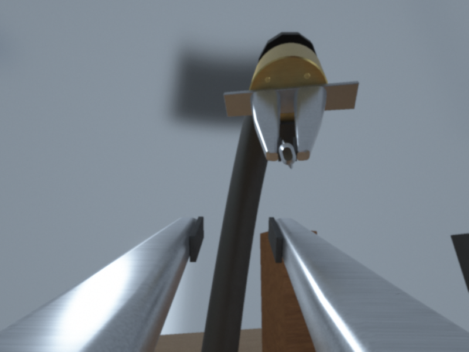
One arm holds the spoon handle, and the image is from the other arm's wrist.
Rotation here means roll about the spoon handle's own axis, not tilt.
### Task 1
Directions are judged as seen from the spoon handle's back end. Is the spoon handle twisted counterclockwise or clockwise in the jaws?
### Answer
Clockwise
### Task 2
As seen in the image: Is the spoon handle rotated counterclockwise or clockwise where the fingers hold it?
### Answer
Counterclockwise
